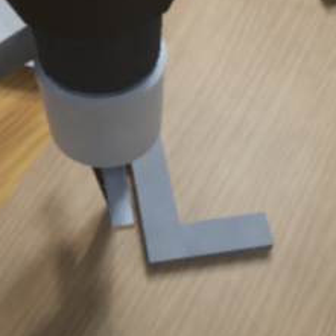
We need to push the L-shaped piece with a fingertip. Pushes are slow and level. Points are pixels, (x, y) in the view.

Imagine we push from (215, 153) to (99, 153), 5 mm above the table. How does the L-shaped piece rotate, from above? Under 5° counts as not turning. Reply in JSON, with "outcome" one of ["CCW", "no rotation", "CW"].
{"outcome": "CCW"}
